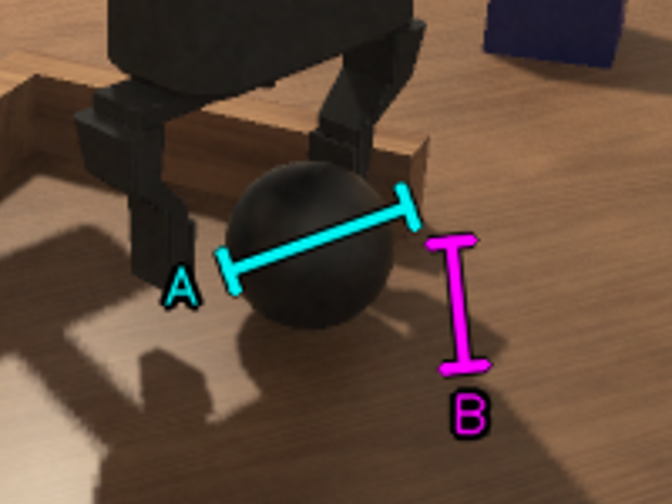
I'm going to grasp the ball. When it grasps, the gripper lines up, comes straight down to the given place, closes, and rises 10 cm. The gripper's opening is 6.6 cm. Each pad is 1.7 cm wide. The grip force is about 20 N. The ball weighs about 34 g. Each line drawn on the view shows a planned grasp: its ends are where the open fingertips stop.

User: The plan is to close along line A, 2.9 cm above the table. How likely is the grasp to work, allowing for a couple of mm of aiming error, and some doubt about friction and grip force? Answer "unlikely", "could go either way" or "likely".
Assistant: likely
